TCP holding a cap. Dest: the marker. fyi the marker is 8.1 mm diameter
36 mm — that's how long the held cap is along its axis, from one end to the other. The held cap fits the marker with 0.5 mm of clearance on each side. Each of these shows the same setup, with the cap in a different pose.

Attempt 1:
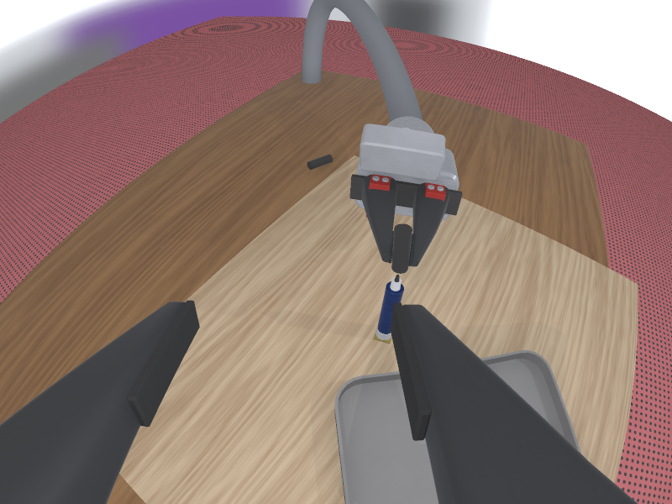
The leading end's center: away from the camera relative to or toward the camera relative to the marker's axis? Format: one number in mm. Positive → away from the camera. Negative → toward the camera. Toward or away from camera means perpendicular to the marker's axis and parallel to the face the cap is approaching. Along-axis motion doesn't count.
-3
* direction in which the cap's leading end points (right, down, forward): [0.05, 0.74, 0.67]
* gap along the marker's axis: 11 mm

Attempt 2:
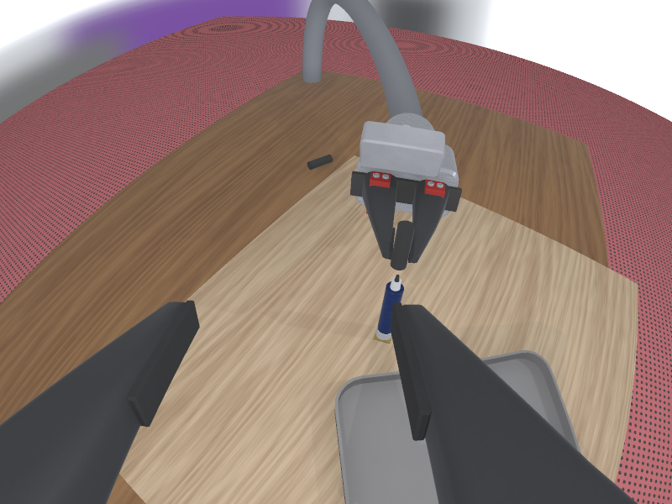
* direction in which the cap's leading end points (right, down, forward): [-0.04, 0.76, 0.65]
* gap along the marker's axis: 11 mm

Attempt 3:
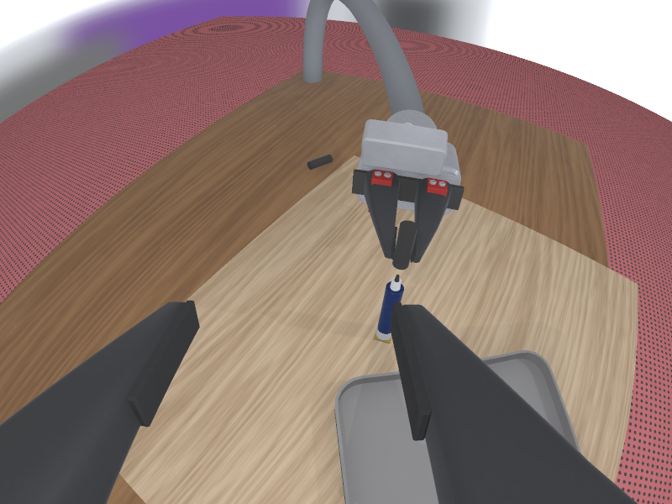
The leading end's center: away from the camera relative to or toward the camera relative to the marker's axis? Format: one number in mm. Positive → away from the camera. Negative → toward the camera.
0
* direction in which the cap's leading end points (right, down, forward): [-0.04, 0.73, 0.68]
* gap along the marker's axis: 12 mm

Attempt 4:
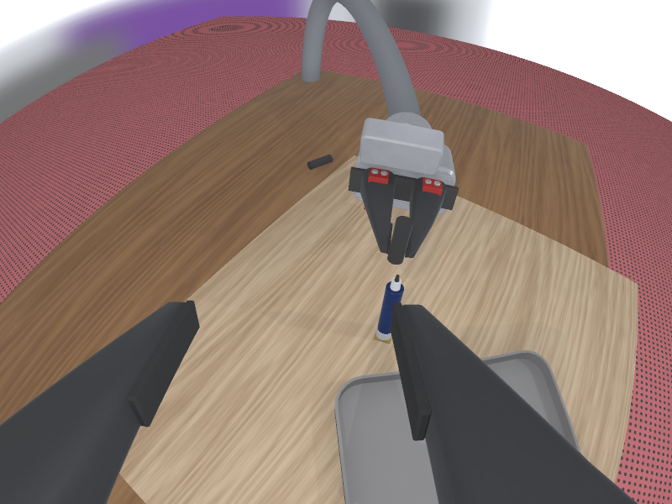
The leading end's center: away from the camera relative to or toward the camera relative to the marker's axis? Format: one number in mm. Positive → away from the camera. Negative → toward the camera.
6
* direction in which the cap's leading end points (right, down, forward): [-0.08, 0.74, 0.67]
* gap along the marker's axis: 11 mm

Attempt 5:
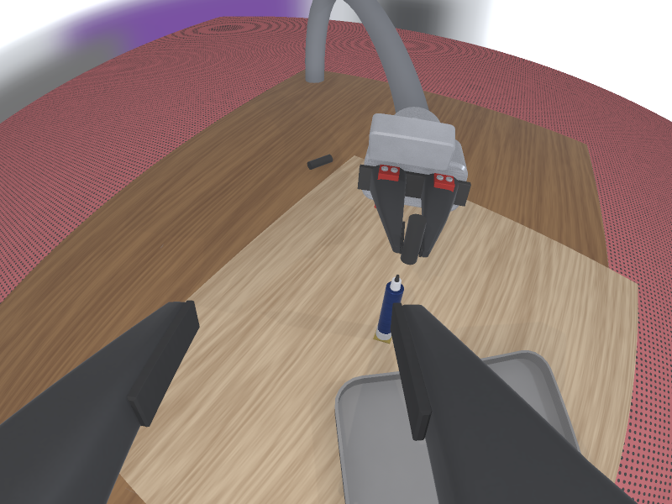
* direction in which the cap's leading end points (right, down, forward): [-0.04, 0.74, 0.67]
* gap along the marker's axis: 19 mm

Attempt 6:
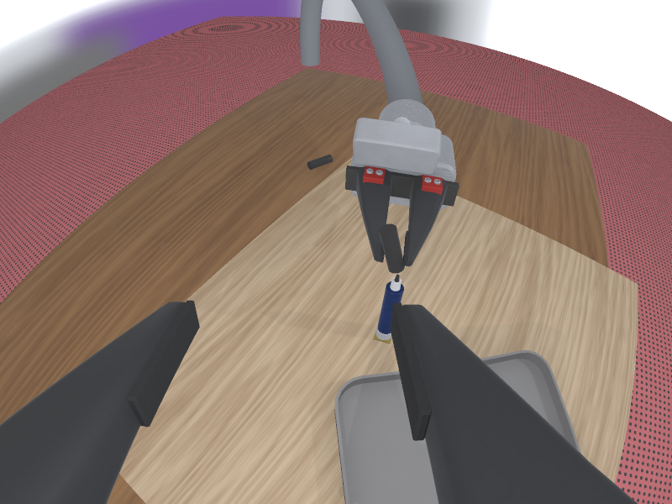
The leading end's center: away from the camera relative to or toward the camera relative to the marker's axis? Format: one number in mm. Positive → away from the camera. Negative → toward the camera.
-3
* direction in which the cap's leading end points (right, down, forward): [0.27, 0.74, 0.61]
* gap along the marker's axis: 11 mm

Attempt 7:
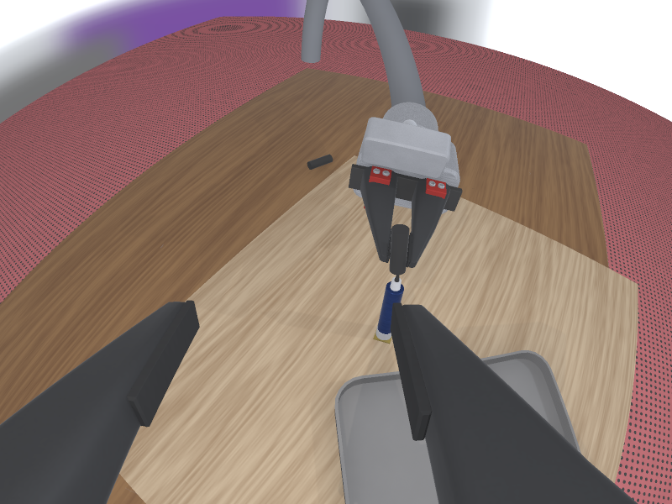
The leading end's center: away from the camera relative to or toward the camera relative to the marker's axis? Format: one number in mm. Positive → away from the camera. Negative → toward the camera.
-3
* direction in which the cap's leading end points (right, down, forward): [0.04, 0.79, 0.61]
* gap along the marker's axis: 9 mm

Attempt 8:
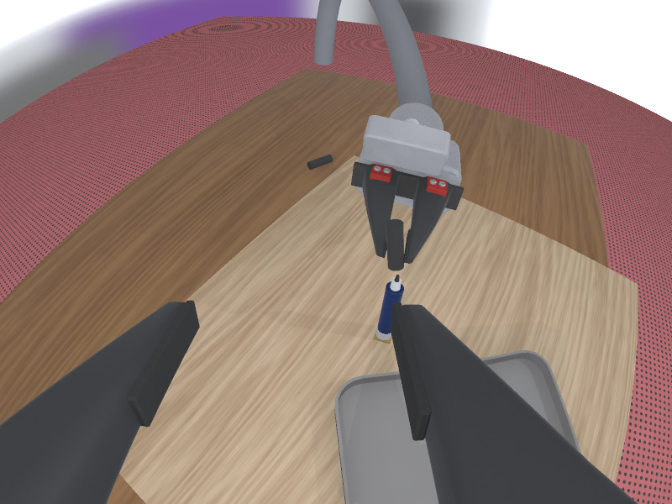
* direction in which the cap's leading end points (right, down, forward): [0.11, 0.85, 0.52]
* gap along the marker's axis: 10 mm
